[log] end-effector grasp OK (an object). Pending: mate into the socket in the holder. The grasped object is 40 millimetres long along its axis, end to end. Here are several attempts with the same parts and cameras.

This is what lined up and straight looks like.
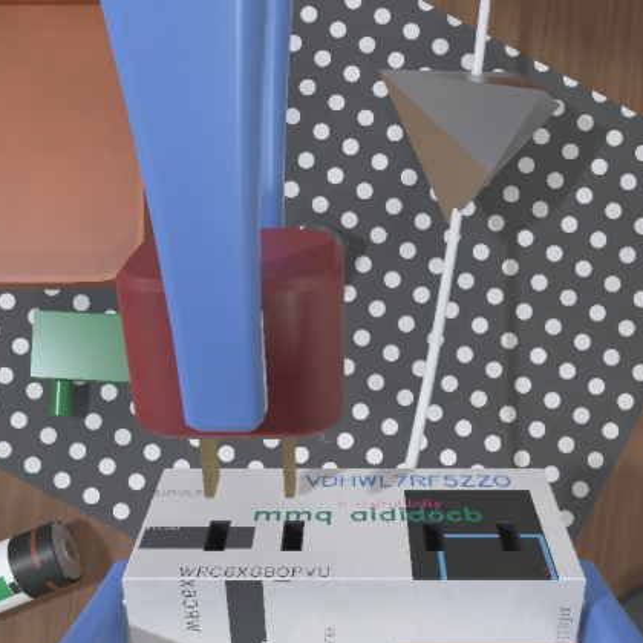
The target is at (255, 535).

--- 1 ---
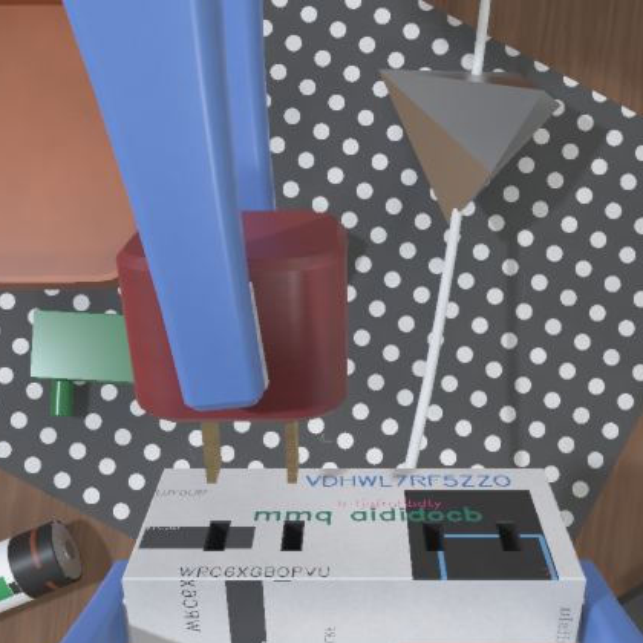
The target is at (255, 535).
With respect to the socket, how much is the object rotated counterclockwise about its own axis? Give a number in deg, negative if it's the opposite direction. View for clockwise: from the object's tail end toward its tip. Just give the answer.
0
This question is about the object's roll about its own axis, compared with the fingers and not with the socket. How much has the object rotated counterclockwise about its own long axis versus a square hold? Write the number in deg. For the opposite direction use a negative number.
0

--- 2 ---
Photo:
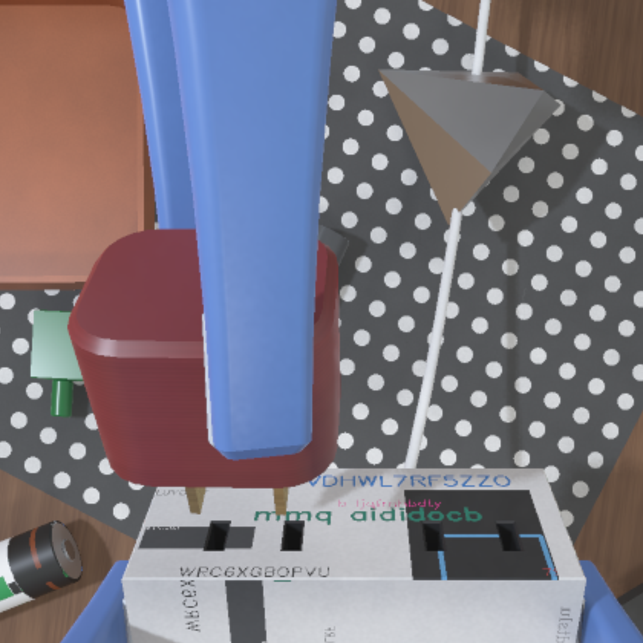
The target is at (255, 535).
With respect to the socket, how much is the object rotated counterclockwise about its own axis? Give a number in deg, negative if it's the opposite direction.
-1
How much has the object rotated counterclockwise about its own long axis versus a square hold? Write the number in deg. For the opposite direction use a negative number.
-21

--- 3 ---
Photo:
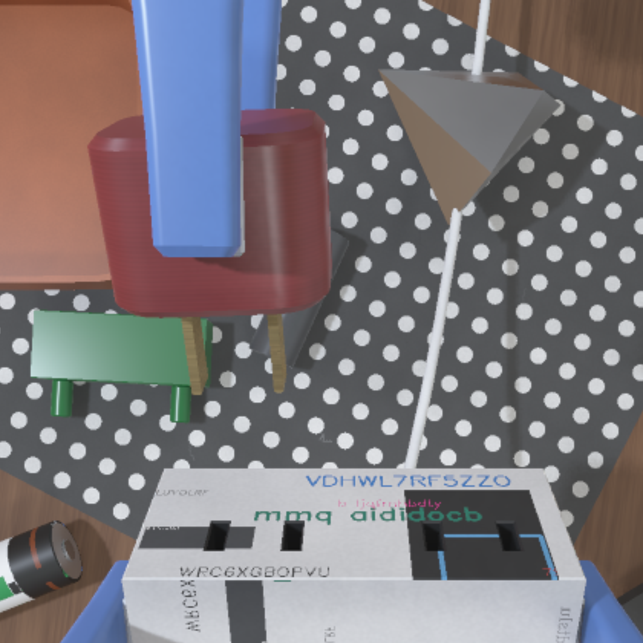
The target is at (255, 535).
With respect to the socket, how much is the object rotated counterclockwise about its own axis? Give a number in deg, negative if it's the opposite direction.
0
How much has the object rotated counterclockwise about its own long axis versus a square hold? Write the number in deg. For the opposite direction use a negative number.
-1

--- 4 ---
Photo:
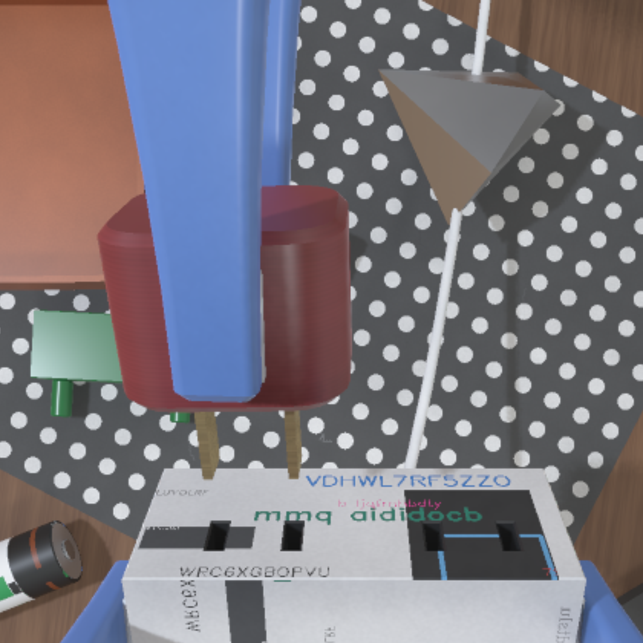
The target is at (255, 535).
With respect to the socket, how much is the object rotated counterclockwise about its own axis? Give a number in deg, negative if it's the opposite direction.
-1
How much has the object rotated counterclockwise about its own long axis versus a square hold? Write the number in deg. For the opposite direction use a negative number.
0

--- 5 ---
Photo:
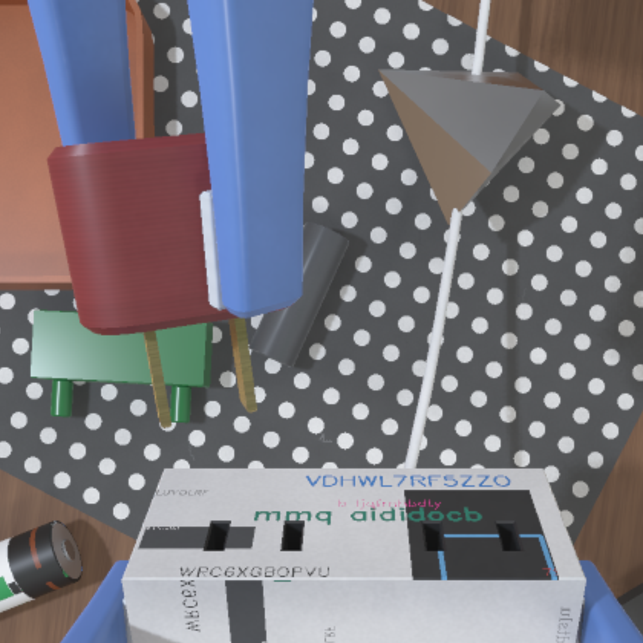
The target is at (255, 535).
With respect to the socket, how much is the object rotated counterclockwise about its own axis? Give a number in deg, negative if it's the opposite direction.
18
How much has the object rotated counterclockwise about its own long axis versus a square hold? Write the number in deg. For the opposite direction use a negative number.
-22

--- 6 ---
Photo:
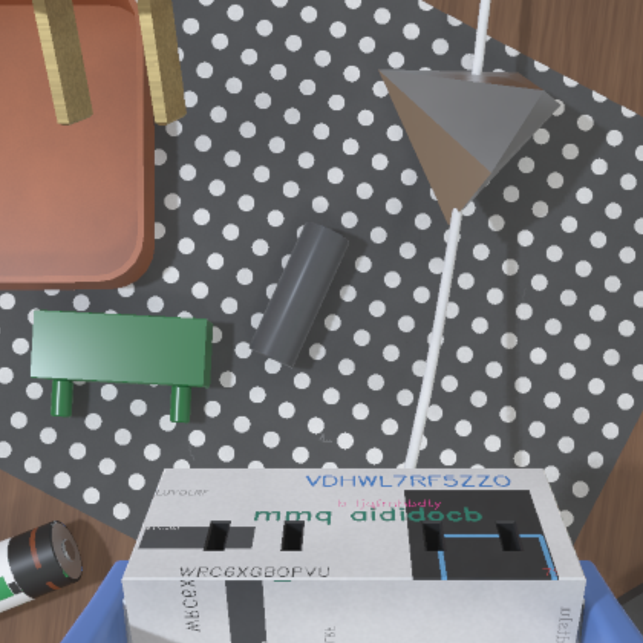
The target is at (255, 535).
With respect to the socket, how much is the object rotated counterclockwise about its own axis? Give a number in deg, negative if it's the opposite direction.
-11

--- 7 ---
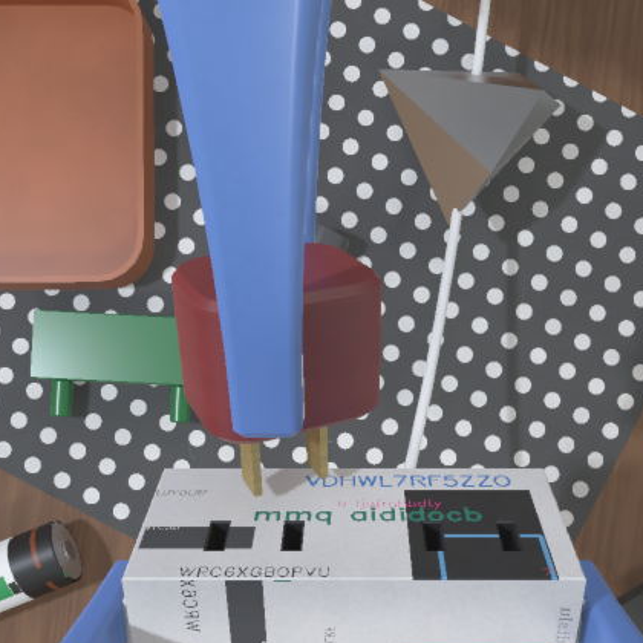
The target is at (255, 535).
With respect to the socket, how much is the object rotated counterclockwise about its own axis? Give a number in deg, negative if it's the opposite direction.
26
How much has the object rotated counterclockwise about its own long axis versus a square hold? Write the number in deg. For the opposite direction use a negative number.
26
